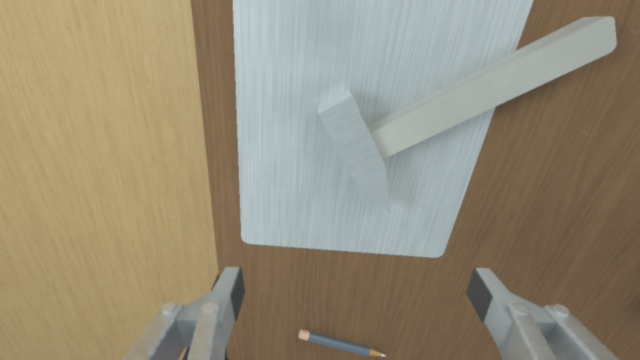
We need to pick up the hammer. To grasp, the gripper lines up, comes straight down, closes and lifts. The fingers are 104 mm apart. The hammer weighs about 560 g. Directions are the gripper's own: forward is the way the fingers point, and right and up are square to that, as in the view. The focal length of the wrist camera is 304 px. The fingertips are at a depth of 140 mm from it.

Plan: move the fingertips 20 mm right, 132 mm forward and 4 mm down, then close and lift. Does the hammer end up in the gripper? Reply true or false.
true

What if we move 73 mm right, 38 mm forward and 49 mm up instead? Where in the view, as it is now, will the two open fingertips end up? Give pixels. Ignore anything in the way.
(395, 150) and (604, 151)

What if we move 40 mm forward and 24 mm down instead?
(263, 259) and (432, 260)

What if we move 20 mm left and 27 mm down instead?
(210, 319) and (417, 321)

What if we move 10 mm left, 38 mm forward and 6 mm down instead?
(242, 238) and (420, 239)

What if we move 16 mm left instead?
(208, 279) and (434, 280)
